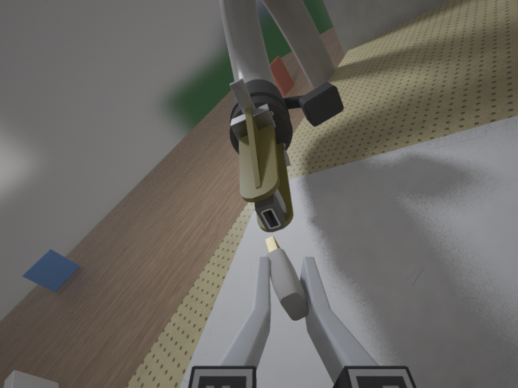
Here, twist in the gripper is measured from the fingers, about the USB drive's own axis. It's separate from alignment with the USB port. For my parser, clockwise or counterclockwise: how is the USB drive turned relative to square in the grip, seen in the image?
counterclockwise
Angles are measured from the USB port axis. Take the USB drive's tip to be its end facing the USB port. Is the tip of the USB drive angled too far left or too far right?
Too far left
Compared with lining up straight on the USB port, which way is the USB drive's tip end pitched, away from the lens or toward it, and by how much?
Away from the lens, 10°
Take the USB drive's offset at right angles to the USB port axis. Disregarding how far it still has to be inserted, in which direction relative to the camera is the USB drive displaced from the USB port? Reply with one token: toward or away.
toward
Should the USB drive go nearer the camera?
No
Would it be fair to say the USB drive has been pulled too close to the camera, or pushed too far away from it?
pulled
